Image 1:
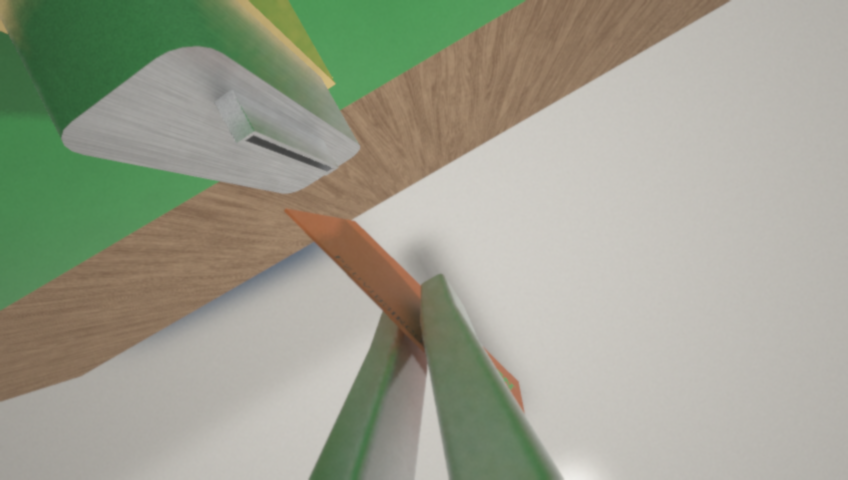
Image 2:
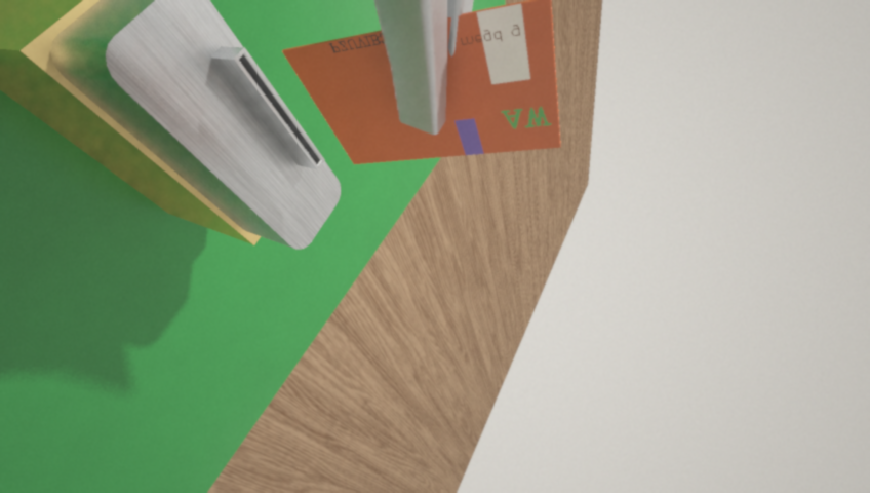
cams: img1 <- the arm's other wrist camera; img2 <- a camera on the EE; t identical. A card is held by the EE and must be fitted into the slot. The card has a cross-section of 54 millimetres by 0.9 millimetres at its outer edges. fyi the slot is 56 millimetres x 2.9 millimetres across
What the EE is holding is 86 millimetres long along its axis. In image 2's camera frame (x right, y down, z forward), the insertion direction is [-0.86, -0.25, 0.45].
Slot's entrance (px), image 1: (298, 158)
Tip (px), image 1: (326, 216)
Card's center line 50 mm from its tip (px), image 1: (436, 326)
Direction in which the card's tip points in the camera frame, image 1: [-0.71, -0.69, 0.13]
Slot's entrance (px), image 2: (286, 116)
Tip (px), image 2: (322, 114)
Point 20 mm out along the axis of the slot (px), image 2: (321, 122)
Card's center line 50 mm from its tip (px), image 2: (447, 98)
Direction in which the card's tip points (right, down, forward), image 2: [-0.94, 0.01, 0.34]
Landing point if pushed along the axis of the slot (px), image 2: (280, 108)
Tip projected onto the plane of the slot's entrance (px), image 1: (292, 155)
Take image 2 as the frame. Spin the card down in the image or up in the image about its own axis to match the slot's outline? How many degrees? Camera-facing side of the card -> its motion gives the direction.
Down, 1°
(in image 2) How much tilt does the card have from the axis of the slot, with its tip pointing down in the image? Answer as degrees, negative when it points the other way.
13
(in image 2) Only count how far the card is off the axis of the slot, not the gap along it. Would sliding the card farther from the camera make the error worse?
No
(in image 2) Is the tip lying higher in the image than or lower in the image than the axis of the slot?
Higher
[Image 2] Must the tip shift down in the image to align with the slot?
Yes
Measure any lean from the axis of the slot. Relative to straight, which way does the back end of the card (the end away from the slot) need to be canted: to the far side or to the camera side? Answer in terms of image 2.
Camera side
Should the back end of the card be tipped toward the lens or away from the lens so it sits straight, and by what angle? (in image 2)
Toward the lens, 11°
